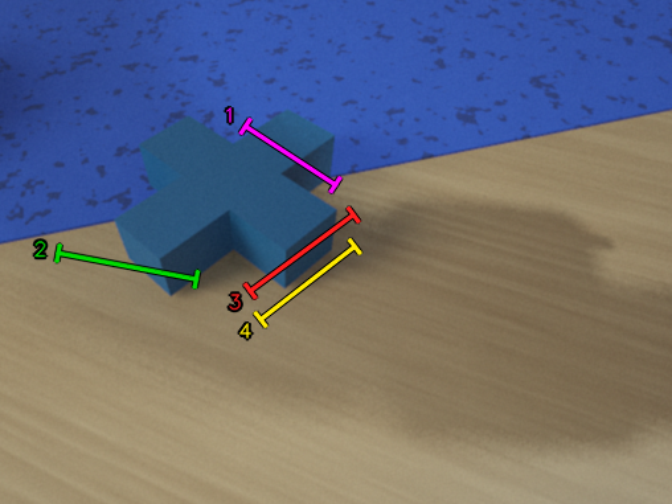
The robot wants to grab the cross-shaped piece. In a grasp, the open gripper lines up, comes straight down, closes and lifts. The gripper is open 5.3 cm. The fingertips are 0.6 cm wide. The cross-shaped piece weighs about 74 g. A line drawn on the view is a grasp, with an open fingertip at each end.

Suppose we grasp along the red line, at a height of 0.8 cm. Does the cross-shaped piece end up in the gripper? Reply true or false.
true
